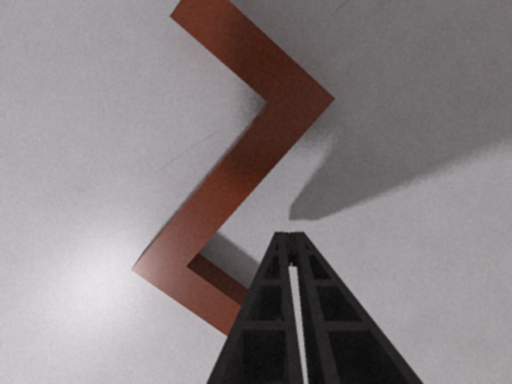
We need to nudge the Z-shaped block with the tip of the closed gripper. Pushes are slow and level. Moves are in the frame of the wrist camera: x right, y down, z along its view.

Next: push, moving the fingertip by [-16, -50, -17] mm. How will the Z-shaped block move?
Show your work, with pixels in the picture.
The push goes from [289, 237] to [248, 102].
In the picture, it goes mostly up.
The center of mass is at [226, 185].
The push's line passes right of the center of mass.
Pushing up, right of the center of mass, turns it counterclockwise.
Answer: It slides, and turns counterclockwise by about 20° (seen from above).
